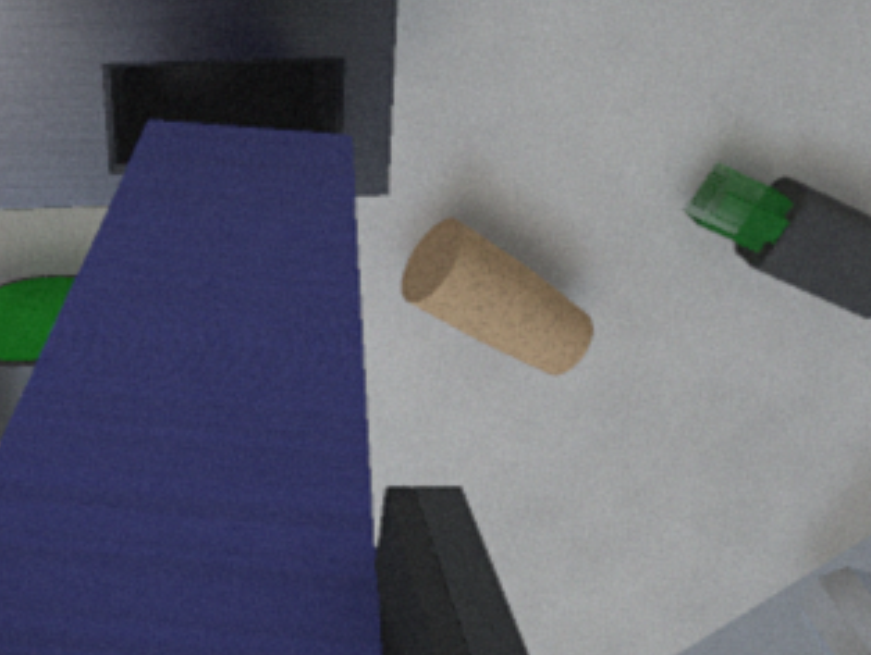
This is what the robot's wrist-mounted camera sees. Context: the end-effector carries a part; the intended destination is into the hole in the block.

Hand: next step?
Swing the part's back end 8° to the right, pivoting on its tip. Roll it 4° anticlockwise, as seen from its back end. Move the part 2.4 mm to the left and 5.3 mm toward the viewer. Then guide it straight in.

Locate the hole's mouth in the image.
(225, 116)

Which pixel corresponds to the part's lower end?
(248, 161)

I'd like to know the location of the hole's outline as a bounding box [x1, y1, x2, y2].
[109, 63, 338, 168]

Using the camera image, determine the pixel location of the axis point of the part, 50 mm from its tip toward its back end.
(213, 349)

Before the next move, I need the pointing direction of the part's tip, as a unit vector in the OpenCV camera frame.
[0.07, -0.40, 0.92]

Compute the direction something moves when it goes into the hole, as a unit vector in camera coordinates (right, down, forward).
[-0.06, -0.40, 0.91]

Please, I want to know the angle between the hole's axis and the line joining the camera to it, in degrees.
20°

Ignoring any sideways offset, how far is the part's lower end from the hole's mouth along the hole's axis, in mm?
5.1 mm

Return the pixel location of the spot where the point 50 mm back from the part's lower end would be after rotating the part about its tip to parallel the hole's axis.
(280, 352)

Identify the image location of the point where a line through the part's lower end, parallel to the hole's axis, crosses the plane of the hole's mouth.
(246, 148)
